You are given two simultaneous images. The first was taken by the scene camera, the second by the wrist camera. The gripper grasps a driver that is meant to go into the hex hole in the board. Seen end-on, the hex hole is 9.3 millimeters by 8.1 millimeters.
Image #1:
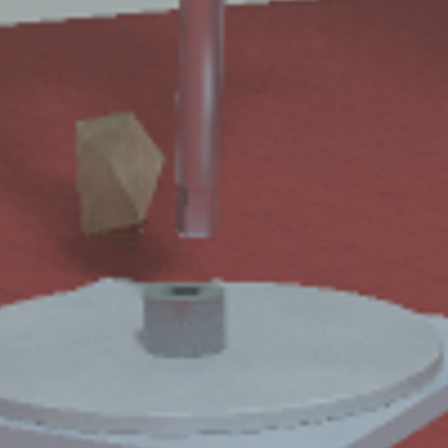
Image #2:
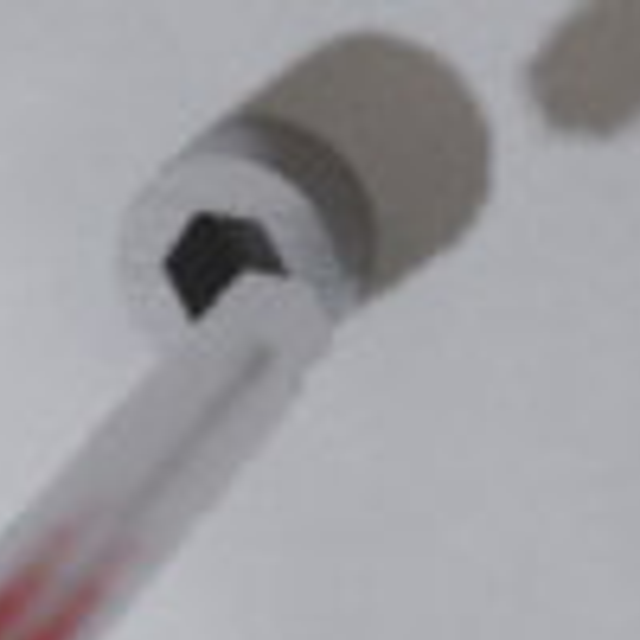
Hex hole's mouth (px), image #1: x=183, y=290
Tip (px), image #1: x=197, y=232
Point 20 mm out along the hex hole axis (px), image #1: x=181, y=187
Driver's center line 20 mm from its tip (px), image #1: x=199, y=131
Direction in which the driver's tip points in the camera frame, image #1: [-0.02, 0.95, 0.31]
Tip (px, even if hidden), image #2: x=277, y=326
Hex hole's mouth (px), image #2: x=227, y=274
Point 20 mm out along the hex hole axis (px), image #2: x=146, y=360
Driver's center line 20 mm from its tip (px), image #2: x=176, y=443
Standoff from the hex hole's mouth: 1.01 cm
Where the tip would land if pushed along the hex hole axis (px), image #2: x=314, y=284
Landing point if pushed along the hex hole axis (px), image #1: x=198, y=283
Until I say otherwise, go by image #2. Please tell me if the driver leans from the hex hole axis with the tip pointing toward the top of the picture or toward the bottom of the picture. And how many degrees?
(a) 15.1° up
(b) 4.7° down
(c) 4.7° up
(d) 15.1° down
c
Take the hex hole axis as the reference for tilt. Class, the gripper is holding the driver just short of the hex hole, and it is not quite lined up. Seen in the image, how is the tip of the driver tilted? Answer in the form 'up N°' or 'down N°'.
up 4.7°
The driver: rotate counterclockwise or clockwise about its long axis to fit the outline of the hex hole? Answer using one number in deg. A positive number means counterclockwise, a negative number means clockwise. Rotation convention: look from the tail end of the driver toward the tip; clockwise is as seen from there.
-0.8
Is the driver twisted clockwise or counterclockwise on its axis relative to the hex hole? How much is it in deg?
Counterclockwise, 0.8°
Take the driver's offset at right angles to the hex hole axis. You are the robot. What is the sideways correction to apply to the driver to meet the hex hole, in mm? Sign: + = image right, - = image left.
-6.1 mm
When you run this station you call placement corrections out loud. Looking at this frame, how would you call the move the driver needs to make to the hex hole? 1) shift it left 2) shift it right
1
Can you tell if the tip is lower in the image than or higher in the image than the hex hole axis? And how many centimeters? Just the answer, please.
Lower, 0.05 cm
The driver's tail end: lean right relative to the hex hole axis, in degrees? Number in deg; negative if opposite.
-4.3
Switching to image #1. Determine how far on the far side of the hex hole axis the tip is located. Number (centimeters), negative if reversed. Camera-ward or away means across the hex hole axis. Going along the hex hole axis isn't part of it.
0.54
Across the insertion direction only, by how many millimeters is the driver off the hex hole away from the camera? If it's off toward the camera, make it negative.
+5.4 mm
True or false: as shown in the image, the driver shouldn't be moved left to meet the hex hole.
False
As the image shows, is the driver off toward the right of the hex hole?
Yes
